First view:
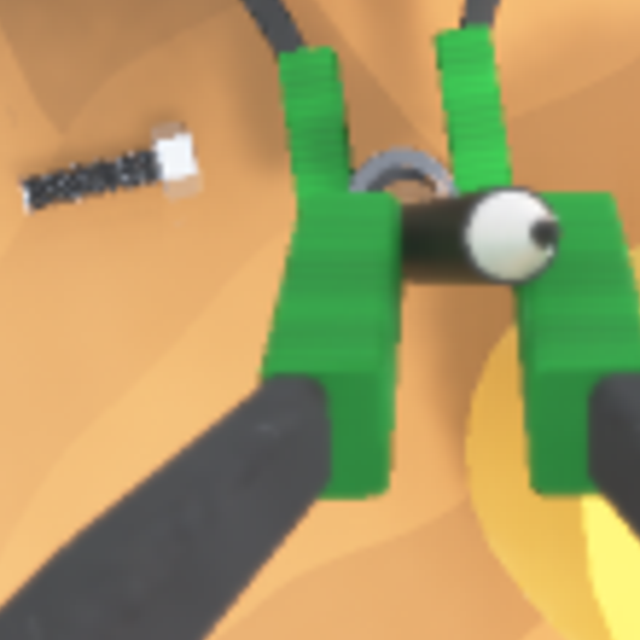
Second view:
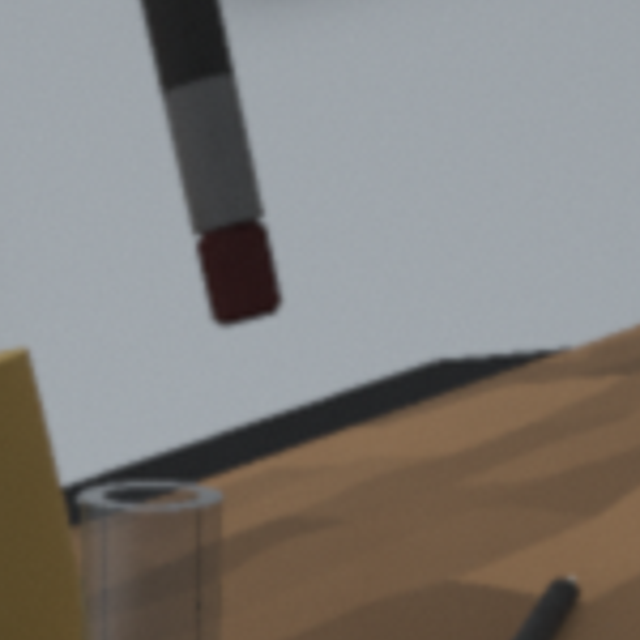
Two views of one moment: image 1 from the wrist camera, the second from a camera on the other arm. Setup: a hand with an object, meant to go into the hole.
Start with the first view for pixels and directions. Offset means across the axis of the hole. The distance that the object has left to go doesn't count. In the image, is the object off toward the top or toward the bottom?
Bottom
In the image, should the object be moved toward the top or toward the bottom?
Top
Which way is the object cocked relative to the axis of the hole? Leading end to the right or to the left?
Left
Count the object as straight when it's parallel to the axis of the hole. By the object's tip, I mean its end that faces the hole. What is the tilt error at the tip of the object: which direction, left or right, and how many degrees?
Left, 14°
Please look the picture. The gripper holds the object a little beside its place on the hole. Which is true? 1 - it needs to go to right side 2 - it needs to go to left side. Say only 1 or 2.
1
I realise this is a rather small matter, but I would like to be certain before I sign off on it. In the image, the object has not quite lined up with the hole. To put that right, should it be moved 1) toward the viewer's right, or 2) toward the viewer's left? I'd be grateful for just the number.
1
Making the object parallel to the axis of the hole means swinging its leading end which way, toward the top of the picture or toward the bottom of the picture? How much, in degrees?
Down, 1°
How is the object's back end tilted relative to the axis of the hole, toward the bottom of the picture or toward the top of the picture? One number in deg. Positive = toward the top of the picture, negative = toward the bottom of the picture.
-1
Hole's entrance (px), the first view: (402, 203)
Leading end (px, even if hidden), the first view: (321, 250)
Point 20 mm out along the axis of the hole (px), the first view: (396, 196)
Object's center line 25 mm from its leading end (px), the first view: (355, 248)
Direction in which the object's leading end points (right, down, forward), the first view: [-0.26, 0.03, 0.97]
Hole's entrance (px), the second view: (151, 495)
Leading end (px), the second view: (249, 320)
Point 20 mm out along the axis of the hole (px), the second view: (151, 312)
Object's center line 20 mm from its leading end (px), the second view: (208, 134)
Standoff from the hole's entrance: 18.9 mm
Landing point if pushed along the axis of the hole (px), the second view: (244, 485)
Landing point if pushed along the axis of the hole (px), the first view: (332, 253)
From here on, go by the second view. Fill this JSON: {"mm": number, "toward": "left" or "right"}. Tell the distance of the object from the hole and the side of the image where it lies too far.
{"mm": 10.9, "toward": "right"}
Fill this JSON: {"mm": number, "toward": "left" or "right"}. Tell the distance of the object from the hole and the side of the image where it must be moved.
{"mm": 10.9, "toward": "left"}
